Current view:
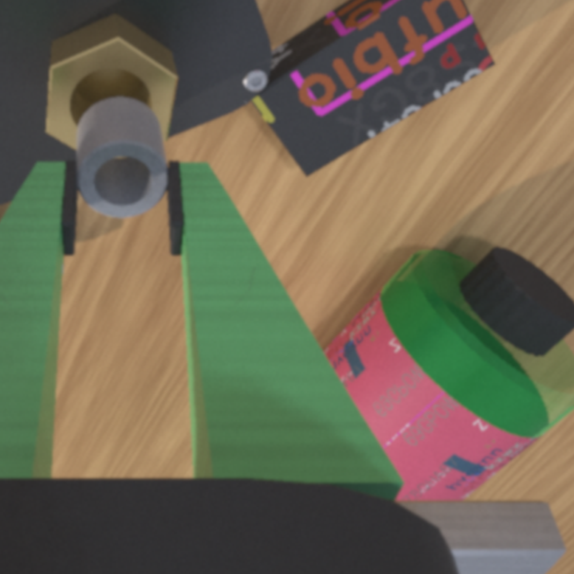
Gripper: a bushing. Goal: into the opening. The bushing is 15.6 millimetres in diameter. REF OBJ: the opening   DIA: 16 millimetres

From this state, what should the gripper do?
Shift the bushing 1.1 mm left and 1.2 mm towards the camera. Then guide it straight in.
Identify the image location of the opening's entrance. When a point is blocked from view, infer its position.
[110, 106]
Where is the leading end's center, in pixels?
[119, 135]
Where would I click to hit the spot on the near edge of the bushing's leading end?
[116, 97]
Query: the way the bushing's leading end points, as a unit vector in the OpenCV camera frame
[-0.05, -0.57, 0.82]
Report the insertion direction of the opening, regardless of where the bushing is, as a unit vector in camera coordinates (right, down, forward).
[-0.05, -0.57, 0.82]
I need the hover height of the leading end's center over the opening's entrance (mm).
9.5
